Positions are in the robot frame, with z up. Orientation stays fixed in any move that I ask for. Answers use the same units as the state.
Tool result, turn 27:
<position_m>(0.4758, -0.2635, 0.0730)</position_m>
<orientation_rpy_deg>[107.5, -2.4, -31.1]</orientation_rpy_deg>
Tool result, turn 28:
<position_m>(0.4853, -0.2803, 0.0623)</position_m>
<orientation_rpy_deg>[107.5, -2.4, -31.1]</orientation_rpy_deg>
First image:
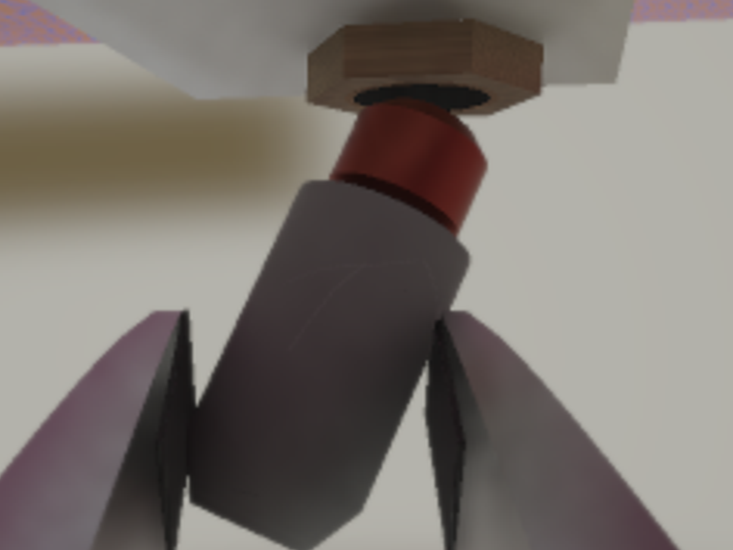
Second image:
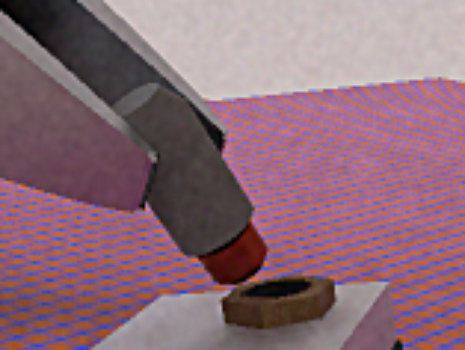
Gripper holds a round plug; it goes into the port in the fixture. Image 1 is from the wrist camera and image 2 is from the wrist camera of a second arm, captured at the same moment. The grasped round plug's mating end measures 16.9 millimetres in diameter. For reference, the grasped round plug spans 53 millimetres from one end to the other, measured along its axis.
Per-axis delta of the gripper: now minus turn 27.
(0.0095, -0.0168, -0.0107)
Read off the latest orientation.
[107.5, -2.4, -31.1]
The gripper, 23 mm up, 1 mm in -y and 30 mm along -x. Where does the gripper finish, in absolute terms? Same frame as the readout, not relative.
(0.4553, -0.2813, 0.0853)
